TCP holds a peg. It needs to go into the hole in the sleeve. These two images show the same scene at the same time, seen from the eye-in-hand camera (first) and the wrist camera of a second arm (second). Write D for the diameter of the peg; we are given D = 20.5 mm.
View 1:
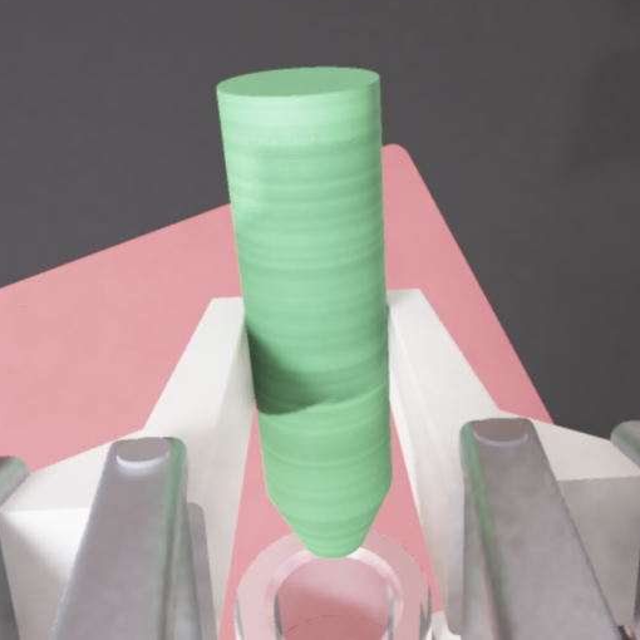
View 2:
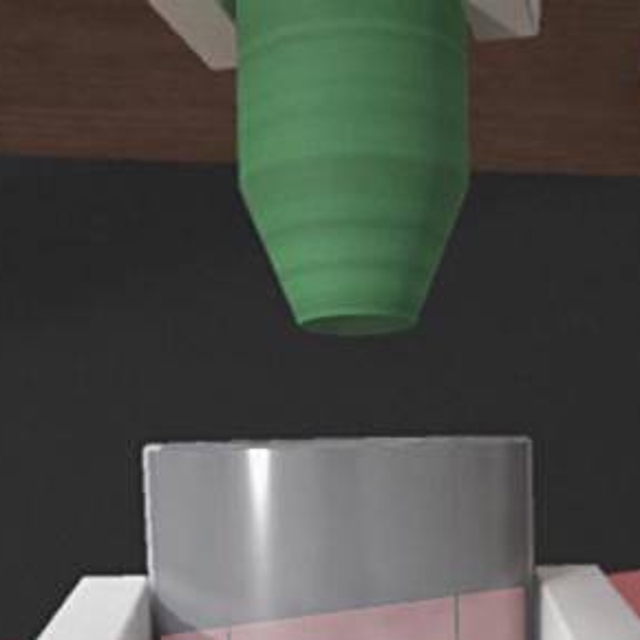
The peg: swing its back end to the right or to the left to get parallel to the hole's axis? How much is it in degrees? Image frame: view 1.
Right, 2°

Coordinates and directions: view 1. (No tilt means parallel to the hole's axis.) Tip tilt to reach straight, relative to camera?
6° away from the camera.

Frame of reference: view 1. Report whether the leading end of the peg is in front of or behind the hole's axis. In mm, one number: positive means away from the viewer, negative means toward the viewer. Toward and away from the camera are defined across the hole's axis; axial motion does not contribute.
4

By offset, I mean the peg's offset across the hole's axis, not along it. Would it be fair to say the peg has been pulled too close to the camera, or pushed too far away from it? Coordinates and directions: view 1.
pushed

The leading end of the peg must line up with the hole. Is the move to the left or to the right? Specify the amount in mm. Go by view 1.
0 mm
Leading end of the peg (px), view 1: (333, 536)
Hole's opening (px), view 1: (333, 598)
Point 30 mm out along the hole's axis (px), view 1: (327, 468)
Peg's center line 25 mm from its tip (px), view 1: (324, 411)
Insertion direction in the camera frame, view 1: [0.02, 0.85, 0.52]
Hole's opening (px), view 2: (338, 440)
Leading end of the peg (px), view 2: (356, 325)
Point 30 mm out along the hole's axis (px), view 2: (329, 86)
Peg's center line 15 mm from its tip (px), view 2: (353, 157)
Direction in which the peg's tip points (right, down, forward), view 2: [0.02, 1.00, 0.02]
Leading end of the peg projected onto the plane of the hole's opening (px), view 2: (359, 439)
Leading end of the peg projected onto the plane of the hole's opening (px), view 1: (335, 577)

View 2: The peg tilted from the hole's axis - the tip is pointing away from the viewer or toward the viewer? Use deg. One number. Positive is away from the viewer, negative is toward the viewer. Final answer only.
-6

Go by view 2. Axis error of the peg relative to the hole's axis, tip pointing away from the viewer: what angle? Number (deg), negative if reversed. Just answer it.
-6
